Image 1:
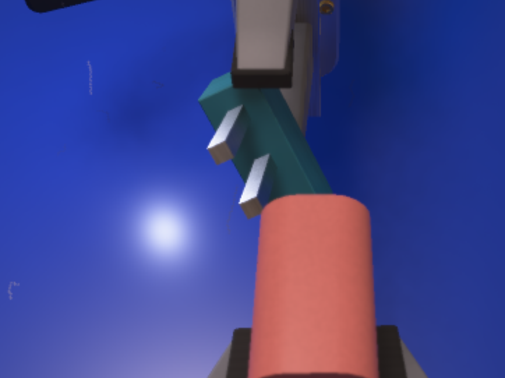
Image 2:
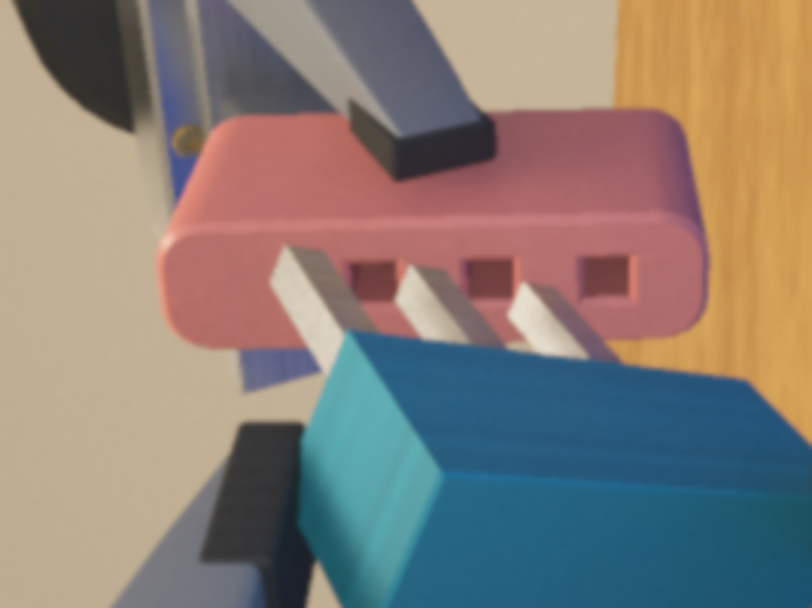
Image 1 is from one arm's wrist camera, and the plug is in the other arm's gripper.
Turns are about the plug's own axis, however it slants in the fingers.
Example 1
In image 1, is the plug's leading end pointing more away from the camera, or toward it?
Toward
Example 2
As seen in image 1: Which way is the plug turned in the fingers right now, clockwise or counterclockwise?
Counterclockwise
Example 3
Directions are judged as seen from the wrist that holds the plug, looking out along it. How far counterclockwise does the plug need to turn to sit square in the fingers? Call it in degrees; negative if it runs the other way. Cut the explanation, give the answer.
26
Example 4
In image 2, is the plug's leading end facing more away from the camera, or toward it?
Away
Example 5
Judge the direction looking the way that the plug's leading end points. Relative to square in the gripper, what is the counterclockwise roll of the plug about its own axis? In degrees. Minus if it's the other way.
-26
